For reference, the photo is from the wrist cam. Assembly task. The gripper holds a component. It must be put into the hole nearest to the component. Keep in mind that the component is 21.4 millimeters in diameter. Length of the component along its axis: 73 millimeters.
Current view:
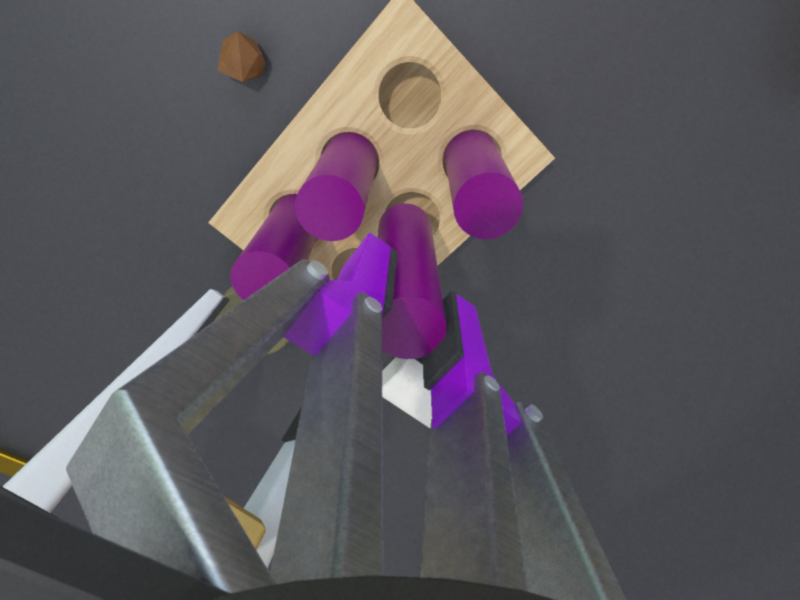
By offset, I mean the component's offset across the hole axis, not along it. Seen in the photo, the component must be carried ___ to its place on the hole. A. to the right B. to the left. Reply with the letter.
A
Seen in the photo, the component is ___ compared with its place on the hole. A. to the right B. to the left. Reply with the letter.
B
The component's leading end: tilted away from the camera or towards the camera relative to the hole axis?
Towards
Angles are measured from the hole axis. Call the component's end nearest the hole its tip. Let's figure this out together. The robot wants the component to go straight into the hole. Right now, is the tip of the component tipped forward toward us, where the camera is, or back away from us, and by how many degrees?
Forward toward us, 2 degrees.
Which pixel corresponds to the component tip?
x=404, y=228
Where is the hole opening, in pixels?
x=411, y=220
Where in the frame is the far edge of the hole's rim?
x=410, y=246
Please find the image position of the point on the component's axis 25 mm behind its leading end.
x=406, y=255
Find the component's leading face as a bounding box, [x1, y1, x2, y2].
[378, 203, 431, 252]
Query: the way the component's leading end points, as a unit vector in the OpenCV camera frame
[-0.02, -0.52, 0.86]
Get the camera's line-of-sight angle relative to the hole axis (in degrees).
20 degrees
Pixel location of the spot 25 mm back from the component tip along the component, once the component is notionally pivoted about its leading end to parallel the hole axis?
x=403, y=253
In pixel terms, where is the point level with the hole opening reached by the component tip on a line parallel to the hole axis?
x=405, y=218
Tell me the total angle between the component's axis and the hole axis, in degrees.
3 degrees
